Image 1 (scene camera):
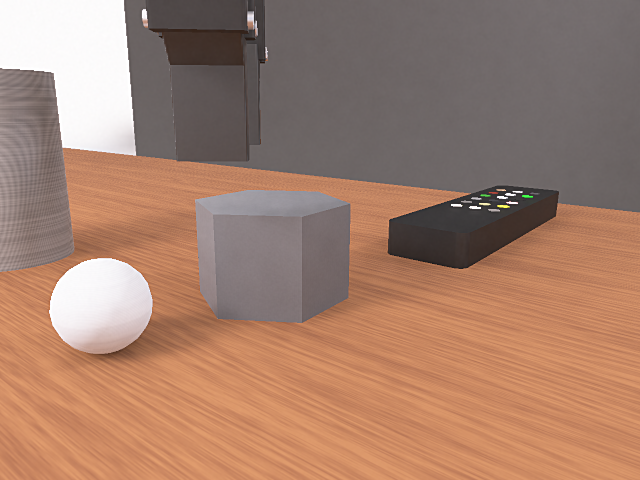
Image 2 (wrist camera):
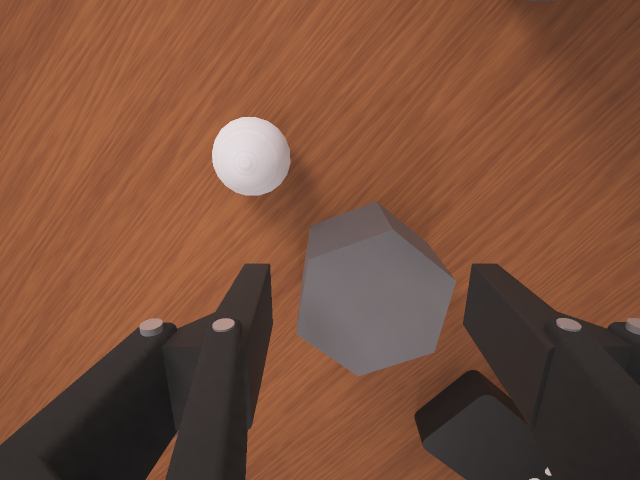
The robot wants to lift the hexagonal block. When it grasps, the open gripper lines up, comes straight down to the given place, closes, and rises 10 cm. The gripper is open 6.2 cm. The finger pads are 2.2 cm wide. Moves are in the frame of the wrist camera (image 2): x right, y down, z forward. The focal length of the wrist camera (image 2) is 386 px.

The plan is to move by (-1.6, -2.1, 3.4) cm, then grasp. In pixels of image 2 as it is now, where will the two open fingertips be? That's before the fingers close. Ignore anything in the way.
(242, 232) and (395, 232)

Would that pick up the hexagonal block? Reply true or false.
false
